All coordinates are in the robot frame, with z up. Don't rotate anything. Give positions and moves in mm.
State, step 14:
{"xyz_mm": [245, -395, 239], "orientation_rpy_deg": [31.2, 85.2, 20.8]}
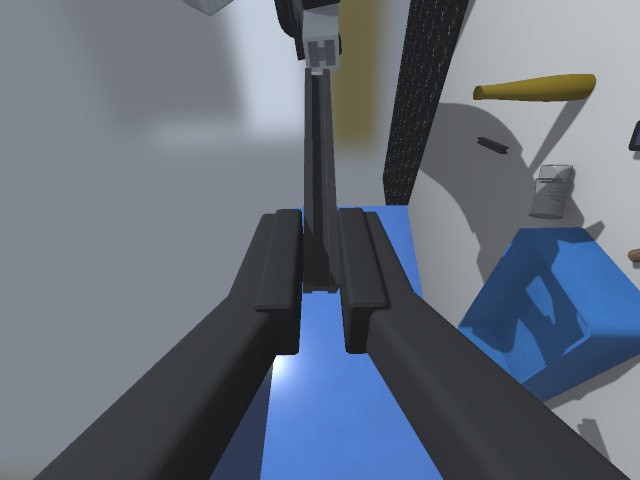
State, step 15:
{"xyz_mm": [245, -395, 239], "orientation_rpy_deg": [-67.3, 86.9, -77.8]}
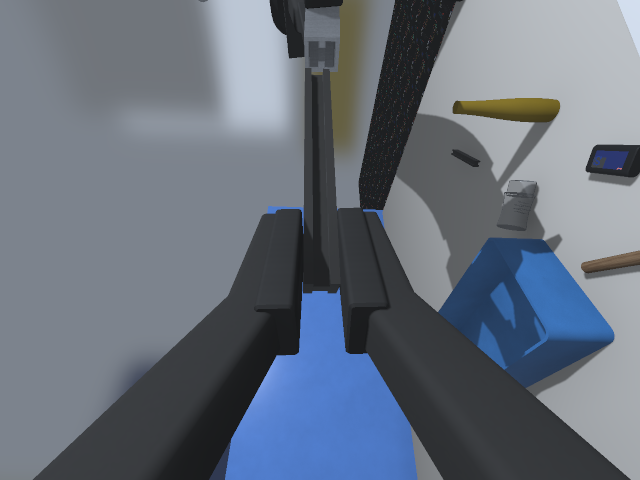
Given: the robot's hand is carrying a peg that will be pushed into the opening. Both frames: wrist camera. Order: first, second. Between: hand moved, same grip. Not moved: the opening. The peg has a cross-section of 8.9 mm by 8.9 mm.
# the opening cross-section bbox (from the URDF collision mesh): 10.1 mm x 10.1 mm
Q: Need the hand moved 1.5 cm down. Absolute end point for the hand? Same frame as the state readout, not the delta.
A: [245, -395, 224]
